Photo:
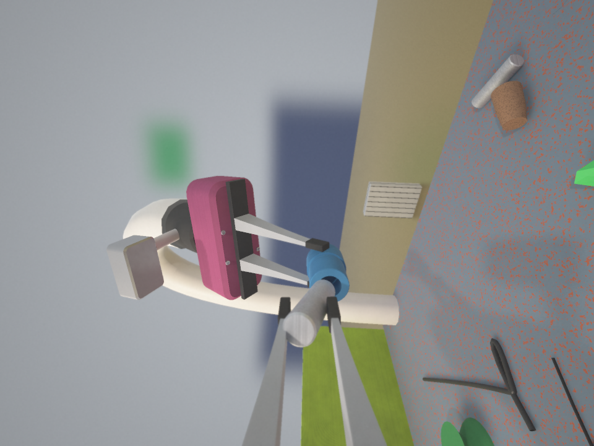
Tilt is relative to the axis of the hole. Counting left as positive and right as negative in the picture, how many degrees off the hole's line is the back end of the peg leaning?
11.9°
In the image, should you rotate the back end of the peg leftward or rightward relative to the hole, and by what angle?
Rightward, 11.9°
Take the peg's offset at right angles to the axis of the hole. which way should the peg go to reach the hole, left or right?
right
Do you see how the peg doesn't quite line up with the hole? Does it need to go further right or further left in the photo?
It needs to go further right.
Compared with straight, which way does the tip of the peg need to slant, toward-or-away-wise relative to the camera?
Toward the camera
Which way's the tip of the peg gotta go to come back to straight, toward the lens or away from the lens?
Toward
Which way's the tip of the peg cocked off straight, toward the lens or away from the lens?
Away
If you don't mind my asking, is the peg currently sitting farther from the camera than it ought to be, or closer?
closer
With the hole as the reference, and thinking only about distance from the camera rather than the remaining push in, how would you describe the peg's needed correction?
Further from the camera
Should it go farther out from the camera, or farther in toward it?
Farther out from the camera, 2 mm.
